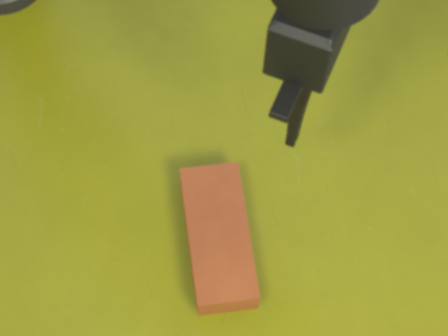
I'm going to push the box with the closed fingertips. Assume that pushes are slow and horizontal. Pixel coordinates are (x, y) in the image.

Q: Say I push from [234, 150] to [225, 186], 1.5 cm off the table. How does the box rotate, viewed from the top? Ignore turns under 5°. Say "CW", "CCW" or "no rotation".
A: no rotation
